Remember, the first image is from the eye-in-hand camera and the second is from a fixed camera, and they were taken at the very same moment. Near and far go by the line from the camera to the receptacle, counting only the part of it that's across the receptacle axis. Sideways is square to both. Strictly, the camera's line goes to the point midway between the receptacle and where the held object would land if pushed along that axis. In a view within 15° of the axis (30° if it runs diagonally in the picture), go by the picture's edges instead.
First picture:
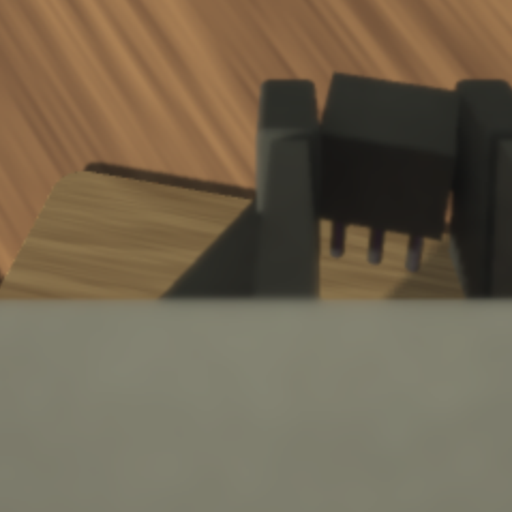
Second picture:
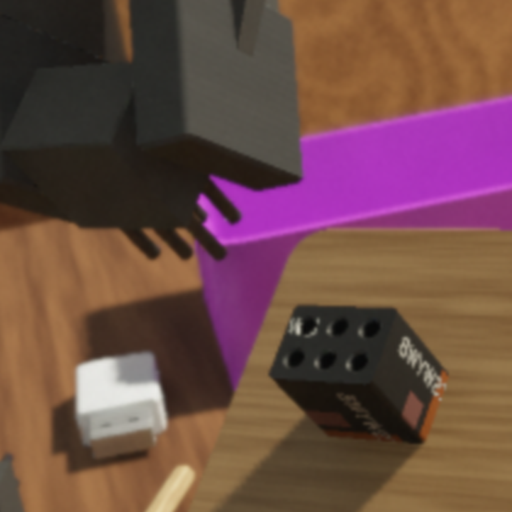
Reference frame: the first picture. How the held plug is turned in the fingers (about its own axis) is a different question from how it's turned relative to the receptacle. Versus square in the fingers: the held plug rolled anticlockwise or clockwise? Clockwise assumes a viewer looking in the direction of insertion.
Clockwise
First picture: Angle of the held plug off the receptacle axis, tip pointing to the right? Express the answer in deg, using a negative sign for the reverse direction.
0
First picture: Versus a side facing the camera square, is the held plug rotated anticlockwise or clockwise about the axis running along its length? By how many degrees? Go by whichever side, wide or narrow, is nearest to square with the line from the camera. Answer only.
Clockwise, 2°
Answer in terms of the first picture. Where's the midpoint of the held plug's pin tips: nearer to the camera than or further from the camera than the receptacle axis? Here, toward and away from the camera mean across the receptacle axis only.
Further
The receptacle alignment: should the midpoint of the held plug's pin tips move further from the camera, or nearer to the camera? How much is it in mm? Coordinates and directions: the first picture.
Nearer, 3 mm
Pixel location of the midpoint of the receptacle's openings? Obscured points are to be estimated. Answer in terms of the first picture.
(345, 377)
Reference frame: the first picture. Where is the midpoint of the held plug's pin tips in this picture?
(377, 243)
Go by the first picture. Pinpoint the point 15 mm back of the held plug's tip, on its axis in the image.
(385, 167)
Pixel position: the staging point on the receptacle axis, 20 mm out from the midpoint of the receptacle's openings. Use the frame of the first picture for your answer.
(352, 296)
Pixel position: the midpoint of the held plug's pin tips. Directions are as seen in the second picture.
(194, 236)
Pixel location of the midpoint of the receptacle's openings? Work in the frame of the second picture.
(331, 343)
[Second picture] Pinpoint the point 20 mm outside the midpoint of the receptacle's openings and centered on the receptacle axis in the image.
(255, 258)
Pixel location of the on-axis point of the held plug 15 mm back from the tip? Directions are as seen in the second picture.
(122, 159)
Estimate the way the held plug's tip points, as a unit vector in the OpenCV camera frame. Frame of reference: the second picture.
[0.46, 0.44, 0.77]
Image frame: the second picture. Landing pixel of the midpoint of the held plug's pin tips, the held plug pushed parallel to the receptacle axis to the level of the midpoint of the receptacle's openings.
(310, 360)
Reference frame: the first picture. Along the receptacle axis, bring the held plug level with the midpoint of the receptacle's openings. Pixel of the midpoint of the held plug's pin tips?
(363, 364)
